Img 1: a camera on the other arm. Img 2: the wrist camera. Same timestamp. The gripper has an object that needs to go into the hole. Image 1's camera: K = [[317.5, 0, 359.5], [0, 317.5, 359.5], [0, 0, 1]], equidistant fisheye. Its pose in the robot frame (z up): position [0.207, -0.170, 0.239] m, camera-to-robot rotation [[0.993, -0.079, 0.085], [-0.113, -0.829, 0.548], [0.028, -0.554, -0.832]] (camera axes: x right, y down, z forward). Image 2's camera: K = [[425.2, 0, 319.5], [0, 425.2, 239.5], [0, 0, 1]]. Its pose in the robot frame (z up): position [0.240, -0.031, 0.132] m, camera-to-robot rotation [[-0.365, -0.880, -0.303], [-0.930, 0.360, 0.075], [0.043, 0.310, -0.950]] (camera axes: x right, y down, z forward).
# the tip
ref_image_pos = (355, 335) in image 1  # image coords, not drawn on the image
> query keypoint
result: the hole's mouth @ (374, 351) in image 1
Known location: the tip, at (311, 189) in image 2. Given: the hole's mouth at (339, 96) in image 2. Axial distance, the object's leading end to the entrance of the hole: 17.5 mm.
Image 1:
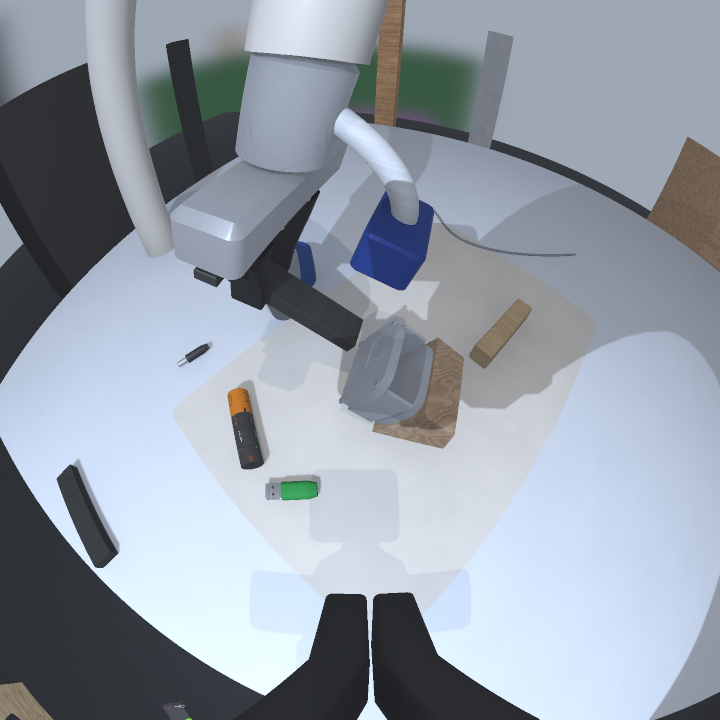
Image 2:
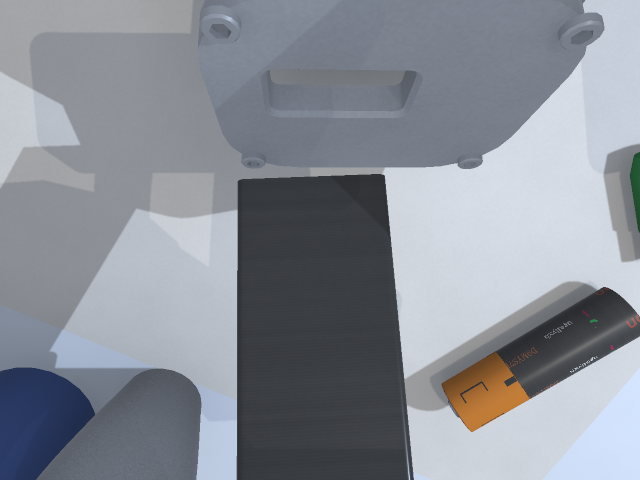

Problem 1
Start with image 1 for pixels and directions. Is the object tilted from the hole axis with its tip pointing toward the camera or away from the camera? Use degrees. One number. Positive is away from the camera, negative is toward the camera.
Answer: 1
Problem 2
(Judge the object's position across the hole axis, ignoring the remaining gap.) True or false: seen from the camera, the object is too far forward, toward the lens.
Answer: False
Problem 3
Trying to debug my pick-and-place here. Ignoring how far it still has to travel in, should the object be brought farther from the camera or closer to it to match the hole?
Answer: Closer
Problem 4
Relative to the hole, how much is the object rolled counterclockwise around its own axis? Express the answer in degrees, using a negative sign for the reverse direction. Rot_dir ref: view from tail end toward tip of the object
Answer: 1
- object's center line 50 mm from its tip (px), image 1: (297, 299)
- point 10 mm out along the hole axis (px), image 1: (363, 344)
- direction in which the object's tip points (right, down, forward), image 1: [0.80, 0.48, 0.37]
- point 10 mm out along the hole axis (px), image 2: (341, 144)
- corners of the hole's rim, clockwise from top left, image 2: (265, 72), (419, 74), (402, 115), (270, 114)
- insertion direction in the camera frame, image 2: [-0.02, -0.96, 0.27]
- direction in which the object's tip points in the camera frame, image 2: [-0.05, -0.96, 0.26]
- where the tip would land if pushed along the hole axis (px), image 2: (310, 106)
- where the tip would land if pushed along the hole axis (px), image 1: (373, 347)
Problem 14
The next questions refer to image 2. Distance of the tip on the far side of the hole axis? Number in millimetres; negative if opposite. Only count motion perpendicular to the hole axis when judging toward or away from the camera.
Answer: 3.3
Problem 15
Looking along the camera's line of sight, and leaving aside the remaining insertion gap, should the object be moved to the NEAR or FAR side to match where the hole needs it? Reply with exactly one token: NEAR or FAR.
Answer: NEAR
